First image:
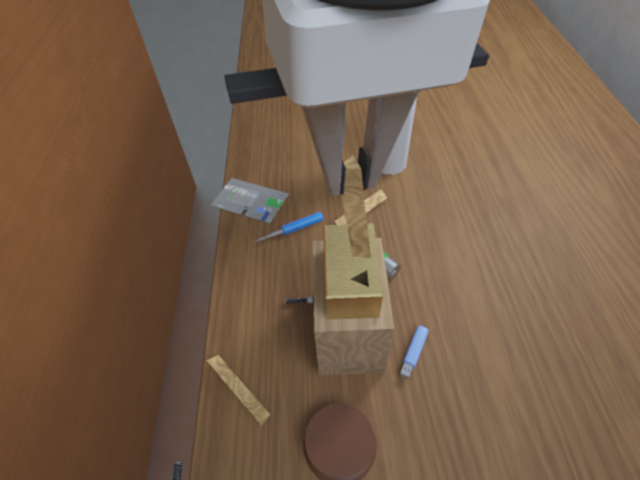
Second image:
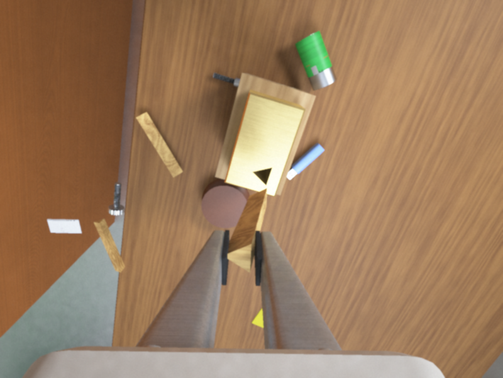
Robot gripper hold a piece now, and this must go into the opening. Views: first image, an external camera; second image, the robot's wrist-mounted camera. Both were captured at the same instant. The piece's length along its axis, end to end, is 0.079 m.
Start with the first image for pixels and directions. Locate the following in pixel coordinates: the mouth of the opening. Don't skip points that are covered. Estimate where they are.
(362, 278)
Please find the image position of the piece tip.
(362, 253)
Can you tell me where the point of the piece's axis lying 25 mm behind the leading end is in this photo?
(359, 228)
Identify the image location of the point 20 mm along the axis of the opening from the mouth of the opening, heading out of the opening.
(363, 263)
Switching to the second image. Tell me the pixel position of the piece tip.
(260, 196)
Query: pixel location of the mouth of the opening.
(263, 175)
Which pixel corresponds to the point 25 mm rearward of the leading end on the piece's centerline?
(256, 210)
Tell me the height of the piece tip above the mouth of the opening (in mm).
36.8
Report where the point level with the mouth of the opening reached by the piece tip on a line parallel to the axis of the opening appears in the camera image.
(260, 178)
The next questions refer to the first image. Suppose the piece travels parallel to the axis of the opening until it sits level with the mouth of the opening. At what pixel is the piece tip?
(360, 282)
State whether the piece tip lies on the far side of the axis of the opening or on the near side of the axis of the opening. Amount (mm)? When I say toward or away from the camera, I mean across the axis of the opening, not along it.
3.4 mm to the near side
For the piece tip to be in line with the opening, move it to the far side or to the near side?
far side
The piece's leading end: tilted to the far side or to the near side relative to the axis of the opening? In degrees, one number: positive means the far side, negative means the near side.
-1
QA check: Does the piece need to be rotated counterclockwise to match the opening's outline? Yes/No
No
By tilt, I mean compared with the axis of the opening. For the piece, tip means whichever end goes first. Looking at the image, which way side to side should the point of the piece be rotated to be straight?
Left
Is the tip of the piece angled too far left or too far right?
Too far right
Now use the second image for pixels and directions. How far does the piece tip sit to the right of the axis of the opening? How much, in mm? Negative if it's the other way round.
-2.2
